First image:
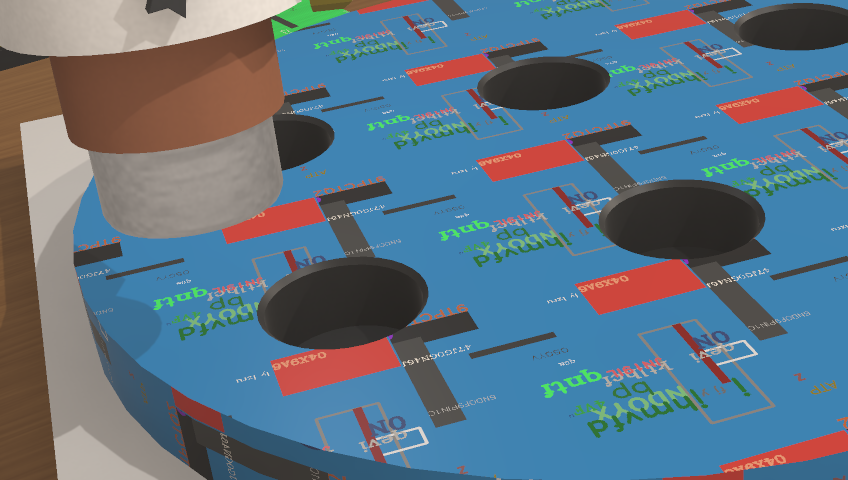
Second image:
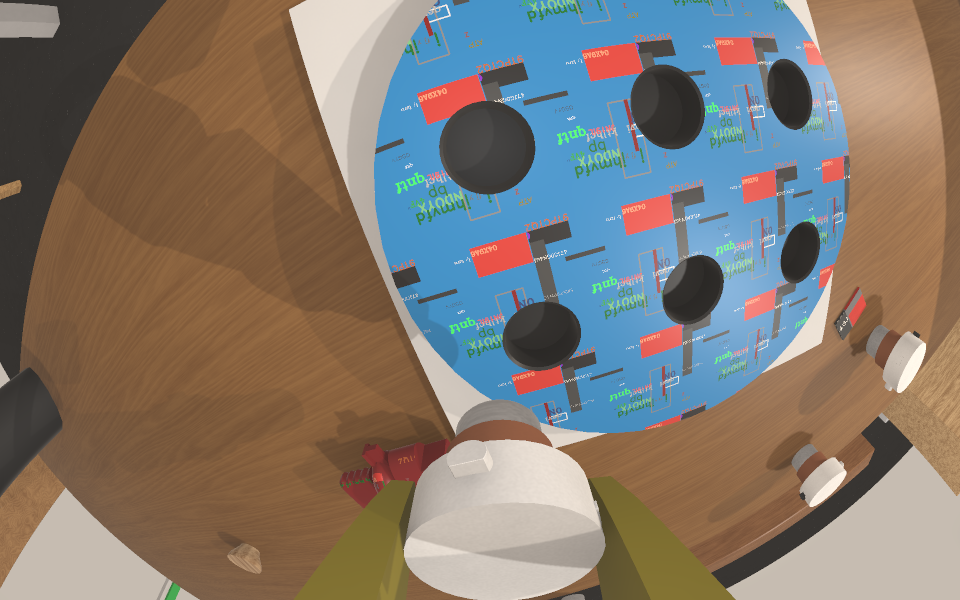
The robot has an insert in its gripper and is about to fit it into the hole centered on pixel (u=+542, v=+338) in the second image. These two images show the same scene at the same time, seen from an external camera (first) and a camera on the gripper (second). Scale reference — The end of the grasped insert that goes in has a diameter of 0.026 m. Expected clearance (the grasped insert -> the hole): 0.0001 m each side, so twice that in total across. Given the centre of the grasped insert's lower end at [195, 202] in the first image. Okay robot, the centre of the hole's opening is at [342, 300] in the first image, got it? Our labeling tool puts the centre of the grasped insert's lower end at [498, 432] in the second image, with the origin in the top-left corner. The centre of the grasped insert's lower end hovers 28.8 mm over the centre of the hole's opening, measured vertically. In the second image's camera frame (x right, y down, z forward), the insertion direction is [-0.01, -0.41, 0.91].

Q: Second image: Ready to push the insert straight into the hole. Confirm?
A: No. Tilt the insert's tail end 6° farther from the camera, pivoting on its tip. Move the insert 19 mm right and 13 mm closer to the camera. Then push it straight in.
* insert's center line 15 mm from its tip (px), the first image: [175, 104]
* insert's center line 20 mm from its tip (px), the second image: [501, 478]
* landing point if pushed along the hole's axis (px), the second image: [494, 377]
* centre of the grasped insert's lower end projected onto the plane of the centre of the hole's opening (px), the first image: [229, 367]

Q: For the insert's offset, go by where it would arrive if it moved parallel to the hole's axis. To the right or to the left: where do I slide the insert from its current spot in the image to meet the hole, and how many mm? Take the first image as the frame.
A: To the right, 19 mm

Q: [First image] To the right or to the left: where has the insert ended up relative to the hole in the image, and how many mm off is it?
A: To the left, 19 mm

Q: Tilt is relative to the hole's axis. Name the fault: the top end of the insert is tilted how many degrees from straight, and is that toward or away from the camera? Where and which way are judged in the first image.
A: 6 degrees away from the camera

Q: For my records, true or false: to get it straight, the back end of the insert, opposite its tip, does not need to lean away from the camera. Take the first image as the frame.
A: True
